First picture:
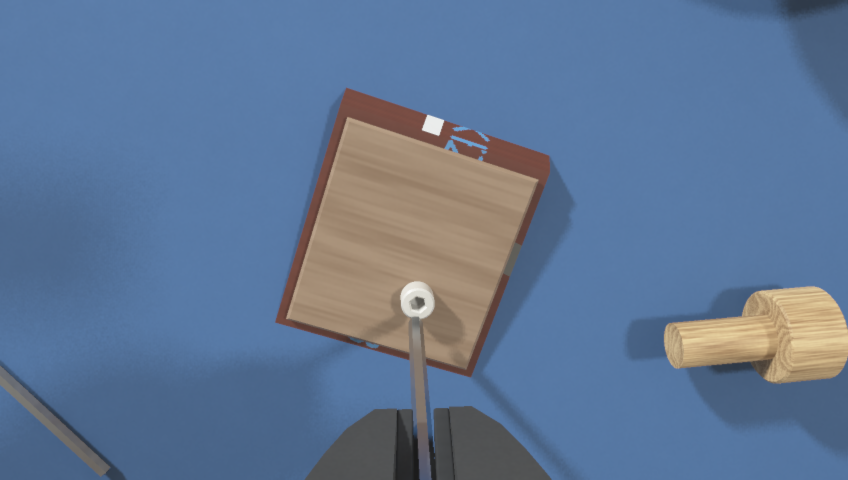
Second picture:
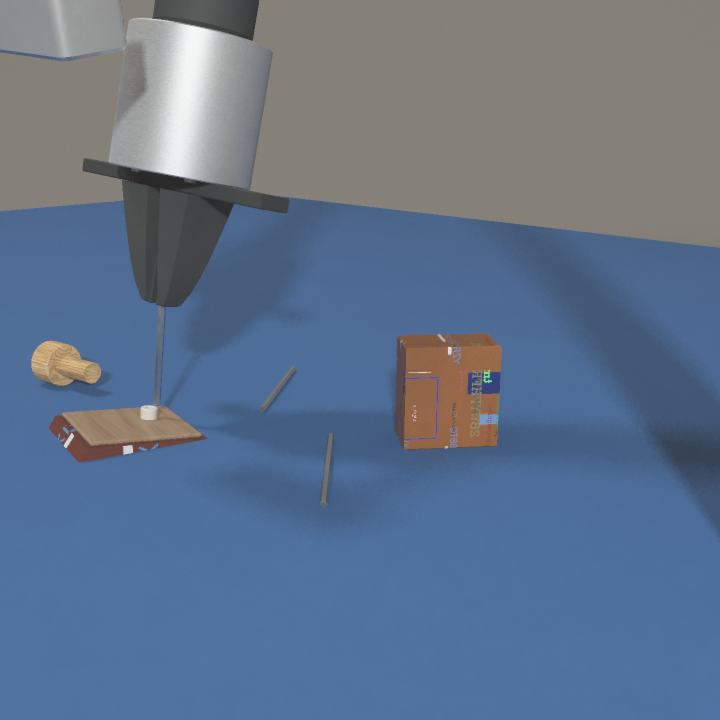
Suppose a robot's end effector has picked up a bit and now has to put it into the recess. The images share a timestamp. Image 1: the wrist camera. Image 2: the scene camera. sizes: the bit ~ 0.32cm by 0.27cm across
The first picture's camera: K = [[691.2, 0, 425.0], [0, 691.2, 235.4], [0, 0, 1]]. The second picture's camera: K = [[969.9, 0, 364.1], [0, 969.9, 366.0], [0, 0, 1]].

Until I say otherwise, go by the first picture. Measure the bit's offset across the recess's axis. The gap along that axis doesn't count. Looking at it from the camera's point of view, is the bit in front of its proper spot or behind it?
behind

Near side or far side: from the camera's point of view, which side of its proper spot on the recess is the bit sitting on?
Far side

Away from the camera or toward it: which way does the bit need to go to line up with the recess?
toward

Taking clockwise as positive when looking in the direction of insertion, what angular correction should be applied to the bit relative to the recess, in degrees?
20°

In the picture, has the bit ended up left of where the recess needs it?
Yes

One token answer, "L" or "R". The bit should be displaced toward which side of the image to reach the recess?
R

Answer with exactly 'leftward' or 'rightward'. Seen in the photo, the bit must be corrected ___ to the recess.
rightward
